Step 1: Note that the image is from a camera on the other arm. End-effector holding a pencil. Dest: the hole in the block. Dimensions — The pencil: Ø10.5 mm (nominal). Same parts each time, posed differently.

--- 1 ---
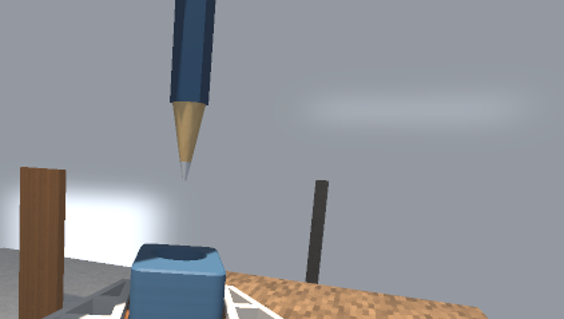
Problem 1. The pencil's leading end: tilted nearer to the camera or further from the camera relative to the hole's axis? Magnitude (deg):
further, 0.1 deg
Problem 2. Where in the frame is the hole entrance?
(178, 253)

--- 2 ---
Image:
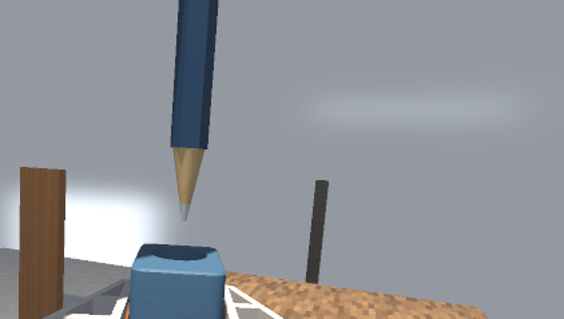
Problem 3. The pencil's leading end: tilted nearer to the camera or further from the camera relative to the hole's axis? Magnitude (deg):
further, 0.1 deg
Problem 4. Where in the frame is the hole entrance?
(178, 253)

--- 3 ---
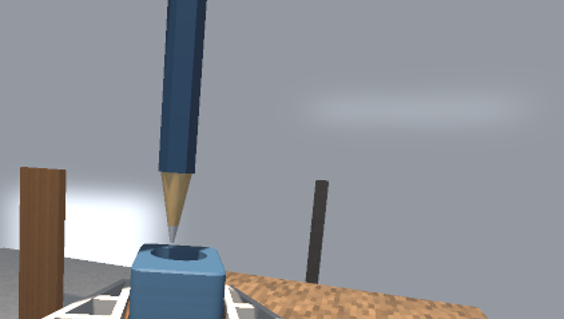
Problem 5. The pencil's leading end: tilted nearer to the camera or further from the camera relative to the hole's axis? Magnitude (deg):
further, 0.1 deg
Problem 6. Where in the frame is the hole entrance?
(178, 253)

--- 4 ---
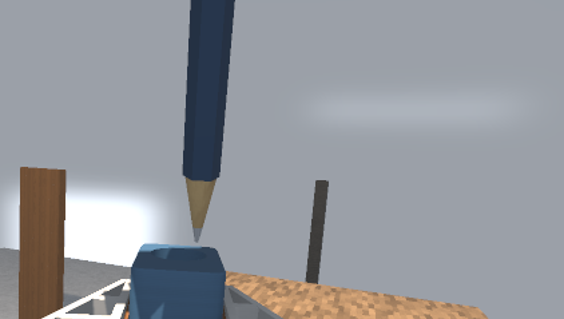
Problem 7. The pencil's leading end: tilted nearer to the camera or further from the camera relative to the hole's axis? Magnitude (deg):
further, 15.6 deg
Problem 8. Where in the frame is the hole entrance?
(178, 253)

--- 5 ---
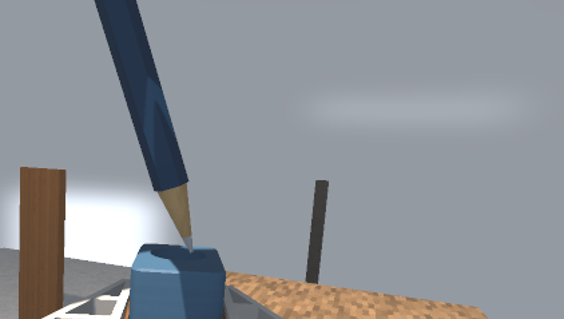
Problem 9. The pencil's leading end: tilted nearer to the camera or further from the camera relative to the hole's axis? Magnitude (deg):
further, 5.0 deg
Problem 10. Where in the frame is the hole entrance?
(178, 253)

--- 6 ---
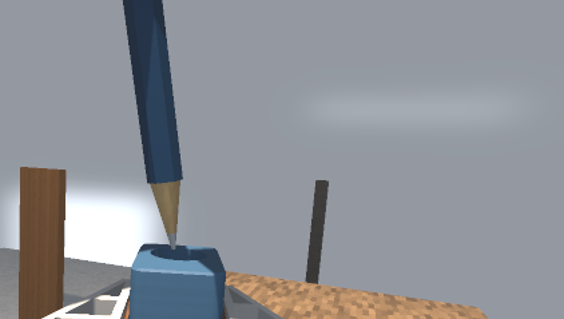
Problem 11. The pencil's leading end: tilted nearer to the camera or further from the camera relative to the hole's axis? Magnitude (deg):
further, 2.8 deg
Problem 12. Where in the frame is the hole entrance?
(178, 253)

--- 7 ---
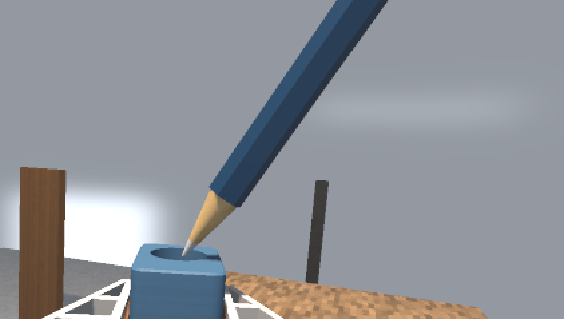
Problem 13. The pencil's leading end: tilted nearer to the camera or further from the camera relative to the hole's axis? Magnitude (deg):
further, 6.8 deg
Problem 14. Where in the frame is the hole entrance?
(178, 253)

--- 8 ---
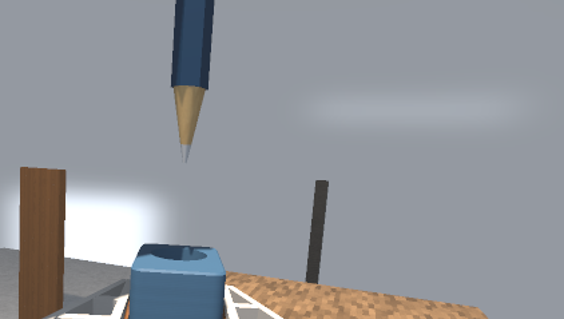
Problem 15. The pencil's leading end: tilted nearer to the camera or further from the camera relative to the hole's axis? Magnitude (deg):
0.0 deg
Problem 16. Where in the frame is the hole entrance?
(178, 253)
